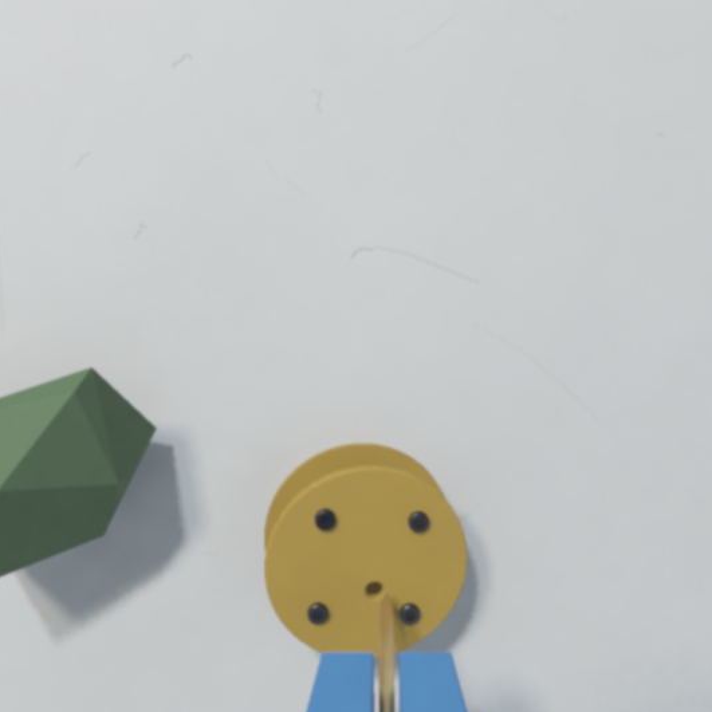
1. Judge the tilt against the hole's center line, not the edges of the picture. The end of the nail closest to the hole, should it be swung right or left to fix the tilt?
It should be swung left.
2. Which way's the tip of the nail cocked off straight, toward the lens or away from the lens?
Toward
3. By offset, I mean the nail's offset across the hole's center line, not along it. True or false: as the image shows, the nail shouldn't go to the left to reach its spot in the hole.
False
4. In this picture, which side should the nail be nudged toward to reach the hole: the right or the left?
It should be nudged toward the left.
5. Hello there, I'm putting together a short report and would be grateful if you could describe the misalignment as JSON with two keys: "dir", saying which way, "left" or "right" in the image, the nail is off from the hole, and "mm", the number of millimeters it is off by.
{"dir": "right", "mm": 2.4}
